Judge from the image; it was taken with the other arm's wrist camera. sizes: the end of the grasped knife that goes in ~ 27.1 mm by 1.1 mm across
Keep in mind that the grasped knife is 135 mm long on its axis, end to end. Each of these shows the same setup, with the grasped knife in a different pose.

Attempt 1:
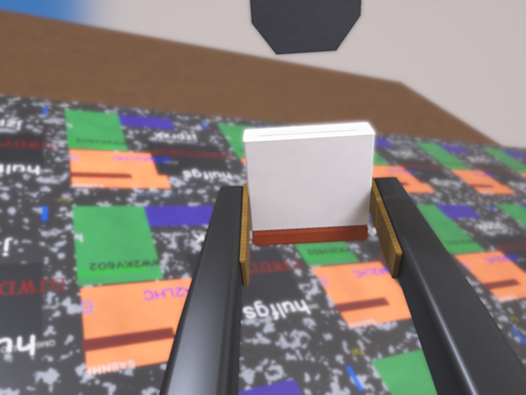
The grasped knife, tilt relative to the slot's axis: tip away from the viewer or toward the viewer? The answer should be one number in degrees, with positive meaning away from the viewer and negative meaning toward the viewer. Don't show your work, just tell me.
0

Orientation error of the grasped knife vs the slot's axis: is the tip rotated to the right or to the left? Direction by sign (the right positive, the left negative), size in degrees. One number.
0

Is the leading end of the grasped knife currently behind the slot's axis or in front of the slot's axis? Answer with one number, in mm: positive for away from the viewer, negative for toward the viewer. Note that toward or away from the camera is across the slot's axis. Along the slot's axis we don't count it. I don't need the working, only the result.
0

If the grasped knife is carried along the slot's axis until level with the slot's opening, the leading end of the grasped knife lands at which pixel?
(307, 131)

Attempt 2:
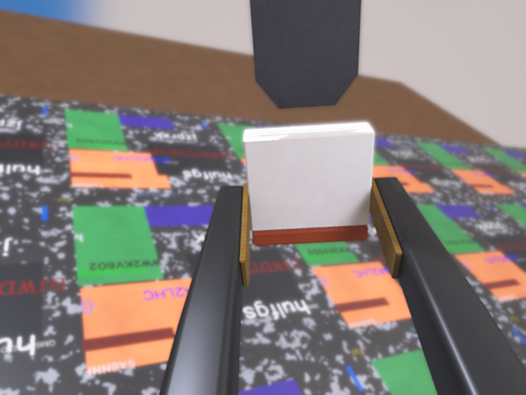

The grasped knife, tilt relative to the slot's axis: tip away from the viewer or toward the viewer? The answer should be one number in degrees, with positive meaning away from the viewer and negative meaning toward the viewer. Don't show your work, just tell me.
0

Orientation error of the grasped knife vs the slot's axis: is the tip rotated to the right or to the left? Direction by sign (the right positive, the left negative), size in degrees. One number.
0

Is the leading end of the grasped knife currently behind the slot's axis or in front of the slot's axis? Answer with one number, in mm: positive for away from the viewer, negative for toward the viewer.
0

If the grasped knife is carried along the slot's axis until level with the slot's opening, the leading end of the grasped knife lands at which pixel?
(307, 131)

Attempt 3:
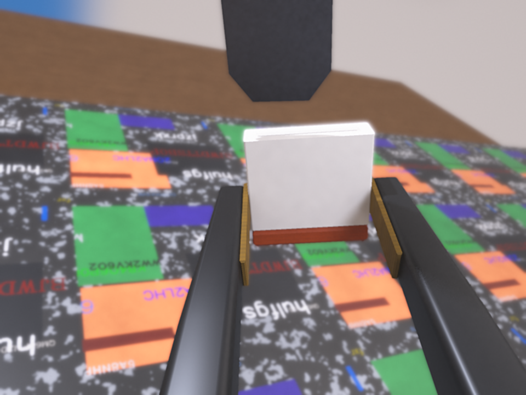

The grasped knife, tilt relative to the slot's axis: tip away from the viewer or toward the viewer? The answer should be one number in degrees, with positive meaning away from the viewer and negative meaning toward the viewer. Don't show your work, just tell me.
3

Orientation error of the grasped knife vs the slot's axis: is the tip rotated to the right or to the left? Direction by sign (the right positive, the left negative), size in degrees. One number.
0

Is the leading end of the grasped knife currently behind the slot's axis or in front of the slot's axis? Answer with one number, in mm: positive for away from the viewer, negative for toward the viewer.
0

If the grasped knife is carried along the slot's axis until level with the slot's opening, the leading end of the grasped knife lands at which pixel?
(282, 132)

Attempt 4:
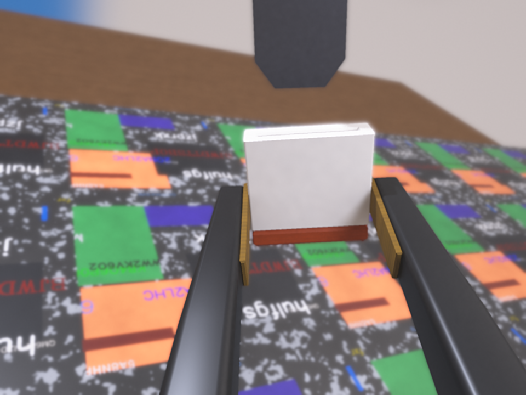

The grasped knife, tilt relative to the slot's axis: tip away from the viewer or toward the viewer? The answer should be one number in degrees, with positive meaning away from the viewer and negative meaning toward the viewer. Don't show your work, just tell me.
-8

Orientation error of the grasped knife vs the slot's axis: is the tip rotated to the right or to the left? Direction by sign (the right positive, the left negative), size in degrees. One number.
-1

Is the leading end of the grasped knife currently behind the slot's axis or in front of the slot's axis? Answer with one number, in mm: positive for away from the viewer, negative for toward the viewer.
16

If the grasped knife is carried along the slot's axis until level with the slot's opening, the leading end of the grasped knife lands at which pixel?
(300, 115)

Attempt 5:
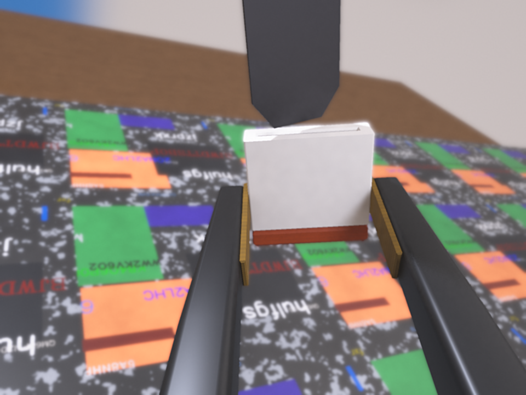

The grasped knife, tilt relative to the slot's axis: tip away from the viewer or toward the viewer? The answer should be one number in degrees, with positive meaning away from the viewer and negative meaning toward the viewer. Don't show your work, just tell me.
1

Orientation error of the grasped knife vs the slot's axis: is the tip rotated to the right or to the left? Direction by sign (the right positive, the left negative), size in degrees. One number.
1

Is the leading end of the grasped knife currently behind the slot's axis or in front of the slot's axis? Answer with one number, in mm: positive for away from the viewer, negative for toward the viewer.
2

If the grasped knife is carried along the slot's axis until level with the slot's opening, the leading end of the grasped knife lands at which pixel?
(298, 130)

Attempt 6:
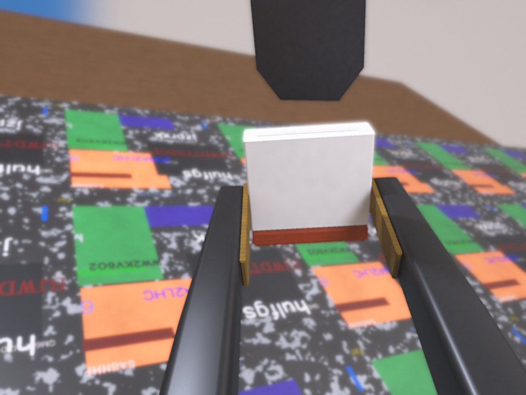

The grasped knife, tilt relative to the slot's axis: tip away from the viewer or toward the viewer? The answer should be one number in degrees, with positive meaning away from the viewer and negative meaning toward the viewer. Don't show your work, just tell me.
1

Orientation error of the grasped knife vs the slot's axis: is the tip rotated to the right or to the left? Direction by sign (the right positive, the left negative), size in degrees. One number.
1

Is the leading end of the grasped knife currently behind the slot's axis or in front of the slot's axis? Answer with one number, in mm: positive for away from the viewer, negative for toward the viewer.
-6

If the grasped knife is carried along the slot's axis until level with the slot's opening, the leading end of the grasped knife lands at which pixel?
(309, 139)

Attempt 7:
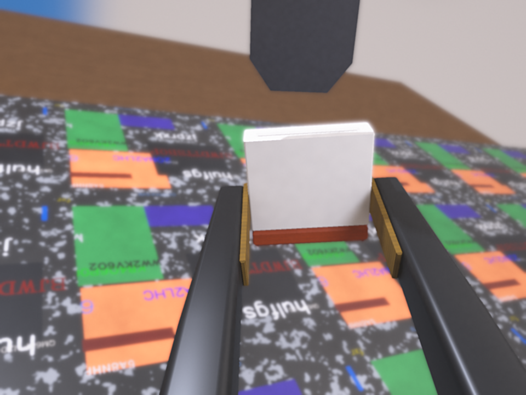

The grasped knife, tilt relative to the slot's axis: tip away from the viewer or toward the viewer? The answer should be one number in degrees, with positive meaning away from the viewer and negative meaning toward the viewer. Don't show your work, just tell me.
-4

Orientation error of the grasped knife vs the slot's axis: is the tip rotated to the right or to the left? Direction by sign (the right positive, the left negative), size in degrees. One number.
-6

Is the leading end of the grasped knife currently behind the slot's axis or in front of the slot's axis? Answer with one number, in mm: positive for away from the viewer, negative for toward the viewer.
1

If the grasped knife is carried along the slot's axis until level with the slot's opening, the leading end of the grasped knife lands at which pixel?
(299, 131)

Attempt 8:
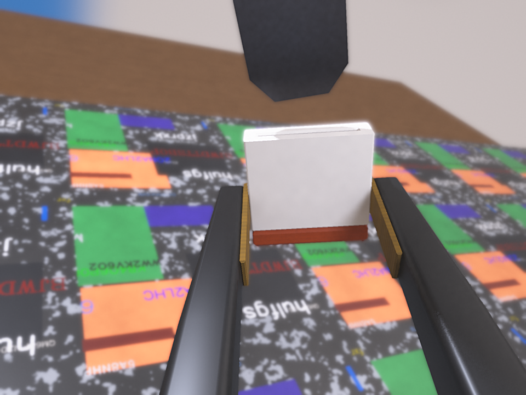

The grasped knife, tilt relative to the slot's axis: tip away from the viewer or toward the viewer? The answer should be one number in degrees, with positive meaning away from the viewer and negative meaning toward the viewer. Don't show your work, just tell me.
13

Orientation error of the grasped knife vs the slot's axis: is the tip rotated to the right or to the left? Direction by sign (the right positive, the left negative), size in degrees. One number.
5

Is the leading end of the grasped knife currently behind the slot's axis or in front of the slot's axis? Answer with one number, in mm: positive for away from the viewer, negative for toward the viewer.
5

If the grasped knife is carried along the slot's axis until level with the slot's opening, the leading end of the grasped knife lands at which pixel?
(302, 125)
